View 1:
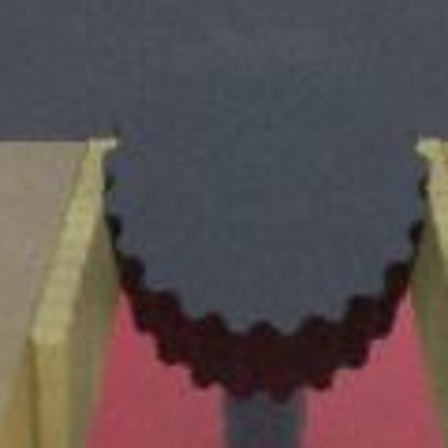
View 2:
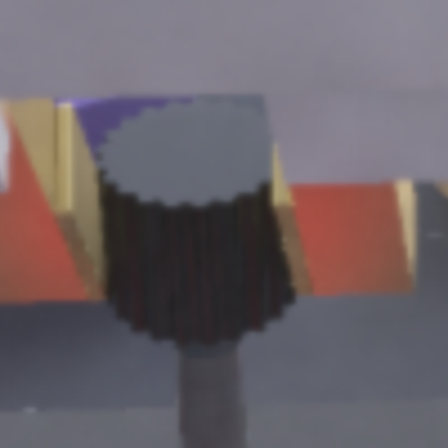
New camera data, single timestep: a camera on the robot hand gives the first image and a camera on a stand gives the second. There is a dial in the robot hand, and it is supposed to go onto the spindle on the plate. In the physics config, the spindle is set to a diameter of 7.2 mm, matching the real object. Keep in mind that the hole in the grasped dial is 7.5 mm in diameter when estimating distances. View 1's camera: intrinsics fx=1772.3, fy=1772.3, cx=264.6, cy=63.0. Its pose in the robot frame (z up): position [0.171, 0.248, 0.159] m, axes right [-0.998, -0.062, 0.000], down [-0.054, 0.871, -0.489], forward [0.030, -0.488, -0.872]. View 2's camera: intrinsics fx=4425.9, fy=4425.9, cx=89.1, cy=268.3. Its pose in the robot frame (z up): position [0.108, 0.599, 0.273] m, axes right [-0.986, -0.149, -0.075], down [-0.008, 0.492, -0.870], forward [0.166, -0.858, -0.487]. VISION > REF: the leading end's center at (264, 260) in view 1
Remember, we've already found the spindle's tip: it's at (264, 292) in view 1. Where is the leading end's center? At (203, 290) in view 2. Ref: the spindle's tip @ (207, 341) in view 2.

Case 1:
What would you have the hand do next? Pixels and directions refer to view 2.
Swing the dial's back end 5.2 deg away from the camera, pivoting on its leading end. Then guide it straight on.

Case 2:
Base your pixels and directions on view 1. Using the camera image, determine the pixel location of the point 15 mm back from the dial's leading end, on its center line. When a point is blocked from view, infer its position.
(266, 186)

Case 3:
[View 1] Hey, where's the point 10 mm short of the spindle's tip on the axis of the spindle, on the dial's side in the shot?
(264, 237)

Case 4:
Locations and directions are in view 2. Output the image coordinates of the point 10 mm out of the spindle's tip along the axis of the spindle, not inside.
(201, 259)

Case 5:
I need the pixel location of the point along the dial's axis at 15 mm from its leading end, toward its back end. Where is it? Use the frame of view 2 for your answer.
(194, 171)

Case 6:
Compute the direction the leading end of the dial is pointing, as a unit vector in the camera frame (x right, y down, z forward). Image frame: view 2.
[0.08, 0.82, 0.56]

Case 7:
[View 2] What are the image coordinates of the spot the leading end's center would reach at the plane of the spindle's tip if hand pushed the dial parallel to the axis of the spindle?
(207, 341)

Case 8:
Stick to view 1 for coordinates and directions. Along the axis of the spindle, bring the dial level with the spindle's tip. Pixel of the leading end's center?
(264, 294)

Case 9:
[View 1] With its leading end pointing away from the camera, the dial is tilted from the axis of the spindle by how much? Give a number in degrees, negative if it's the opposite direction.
5.2
